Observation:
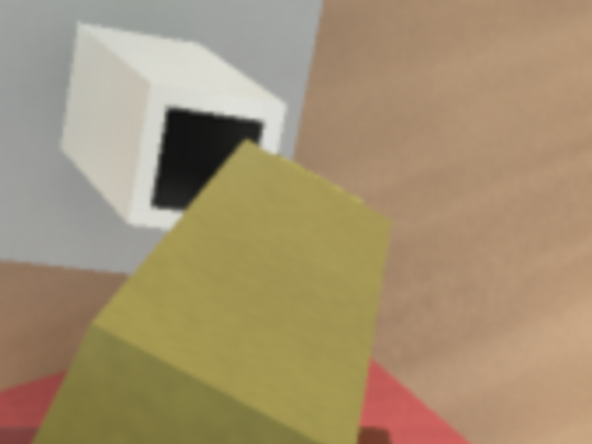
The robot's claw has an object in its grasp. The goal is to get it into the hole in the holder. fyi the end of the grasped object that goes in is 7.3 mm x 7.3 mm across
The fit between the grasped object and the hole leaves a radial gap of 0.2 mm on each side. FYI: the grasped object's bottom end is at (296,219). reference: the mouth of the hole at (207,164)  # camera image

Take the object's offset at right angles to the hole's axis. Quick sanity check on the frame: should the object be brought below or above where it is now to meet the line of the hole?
Above

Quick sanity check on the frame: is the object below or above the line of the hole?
Below

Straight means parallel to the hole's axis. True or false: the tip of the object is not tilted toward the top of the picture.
True

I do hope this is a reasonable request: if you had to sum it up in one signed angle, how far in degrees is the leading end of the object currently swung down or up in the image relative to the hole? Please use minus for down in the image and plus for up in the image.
-7°

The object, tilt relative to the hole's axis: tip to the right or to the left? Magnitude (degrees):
23° right

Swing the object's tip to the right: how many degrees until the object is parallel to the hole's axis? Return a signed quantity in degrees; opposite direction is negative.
-23

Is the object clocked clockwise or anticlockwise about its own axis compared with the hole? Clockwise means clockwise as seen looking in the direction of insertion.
Clockwise
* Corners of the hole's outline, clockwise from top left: (168,107), (262,122), (245,218), (152,206)
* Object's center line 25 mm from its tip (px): (264,287)
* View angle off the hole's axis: 21°
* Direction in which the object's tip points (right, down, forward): [0.00, -0.36, 0.93]
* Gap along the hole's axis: 11 mm
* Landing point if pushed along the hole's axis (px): (253,182)
